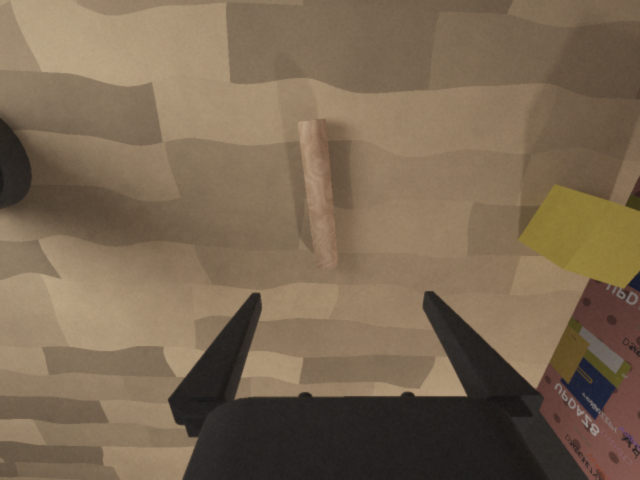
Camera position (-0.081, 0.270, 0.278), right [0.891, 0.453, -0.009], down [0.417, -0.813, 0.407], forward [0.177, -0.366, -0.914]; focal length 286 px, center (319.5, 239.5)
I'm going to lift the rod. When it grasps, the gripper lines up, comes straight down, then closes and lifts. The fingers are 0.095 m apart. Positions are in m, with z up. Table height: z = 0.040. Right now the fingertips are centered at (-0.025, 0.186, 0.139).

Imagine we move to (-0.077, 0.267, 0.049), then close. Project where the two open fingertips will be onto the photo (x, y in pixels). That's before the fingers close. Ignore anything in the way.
(260, 120) and (389, 118)

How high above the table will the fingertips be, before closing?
0.009 m

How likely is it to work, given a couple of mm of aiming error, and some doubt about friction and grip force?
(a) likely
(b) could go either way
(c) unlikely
a

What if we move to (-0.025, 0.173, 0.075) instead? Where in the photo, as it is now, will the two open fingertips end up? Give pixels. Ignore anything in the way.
(271, 264) and (388, 263)

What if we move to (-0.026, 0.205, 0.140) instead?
(272, 276) and (442, 274)

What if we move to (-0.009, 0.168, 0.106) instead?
(281, 300) and (412, 298)

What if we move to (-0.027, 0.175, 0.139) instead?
(251, 313) and (410, 311)
